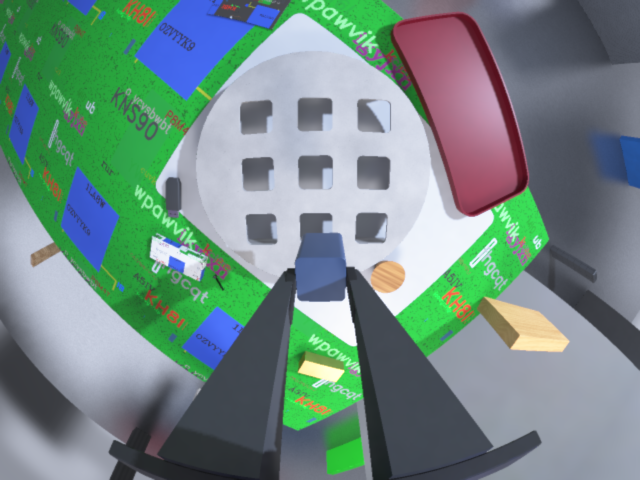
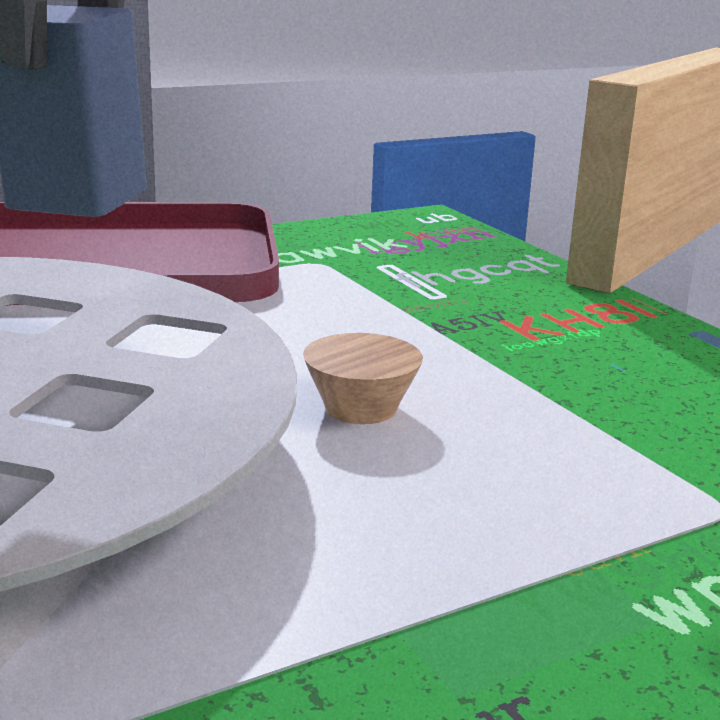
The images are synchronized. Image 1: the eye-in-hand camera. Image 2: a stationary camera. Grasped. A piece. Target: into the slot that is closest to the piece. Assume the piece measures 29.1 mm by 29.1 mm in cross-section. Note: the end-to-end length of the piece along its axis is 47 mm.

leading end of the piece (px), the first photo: (322, 251)
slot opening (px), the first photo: (316, 228)
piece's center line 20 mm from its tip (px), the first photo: (322, 261)
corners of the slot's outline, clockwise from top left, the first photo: (299, 213), (332, 212), (332, 244), (300, 244)
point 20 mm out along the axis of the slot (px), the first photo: (316, 235)
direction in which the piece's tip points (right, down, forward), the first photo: [0.03, -0.32, 0.95]
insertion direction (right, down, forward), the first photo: [-0.01, -0.34, 0.94]
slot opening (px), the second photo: (83, 401)
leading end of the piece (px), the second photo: (77, 197)
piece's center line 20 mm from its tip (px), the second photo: (69, 123)
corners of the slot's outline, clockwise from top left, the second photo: (1, 415), (63, 371), (159, 387), (106, 434)
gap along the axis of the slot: 57.9 mm
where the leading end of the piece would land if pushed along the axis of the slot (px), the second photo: (91, 393)
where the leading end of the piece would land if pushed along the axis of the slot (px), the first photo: (321, 228)

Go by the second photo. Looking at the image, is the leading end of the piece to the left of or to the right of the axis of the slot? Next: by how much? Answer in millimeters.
2.3 mm right

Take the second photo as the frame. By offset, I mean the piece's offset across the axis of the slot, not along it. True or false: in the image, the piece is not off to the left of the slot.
True

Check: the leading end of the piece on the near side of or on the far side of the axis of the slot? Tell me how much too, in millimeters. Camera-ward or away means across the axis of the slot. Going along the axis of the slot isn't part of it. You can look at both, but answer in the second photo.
4.8 mm to the far side

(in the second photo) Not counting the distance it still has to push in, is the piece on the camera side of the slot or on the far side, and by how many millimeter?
On the far side, 4.8 mm.

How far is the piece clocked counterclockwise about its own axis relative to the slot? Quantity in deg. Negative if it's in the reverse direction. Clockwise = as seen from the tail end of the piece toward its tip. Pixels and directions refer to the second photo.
1

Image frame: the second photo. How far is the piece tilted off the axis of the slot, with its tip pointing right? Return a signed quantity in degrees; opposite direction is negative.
2

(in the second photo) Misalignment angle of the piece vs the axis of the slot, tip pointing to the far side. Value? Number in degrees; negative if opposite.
1

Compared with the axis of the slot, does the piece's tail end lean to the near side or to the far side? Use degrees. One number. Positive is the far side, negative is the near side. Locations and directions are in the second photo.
-1

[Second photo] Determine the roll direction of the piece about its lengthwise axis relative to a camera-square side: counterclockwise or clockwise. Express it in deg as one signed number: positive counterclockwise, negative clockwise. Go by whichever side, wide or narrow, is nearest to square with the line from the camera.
-31

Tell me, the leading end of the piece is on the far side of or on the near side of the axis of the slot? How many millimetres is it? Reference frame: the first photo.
0.5 mm to the near side

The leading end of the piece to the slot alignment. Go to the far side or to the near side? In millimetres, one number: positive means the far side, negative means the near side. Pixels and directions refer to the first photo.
0.5
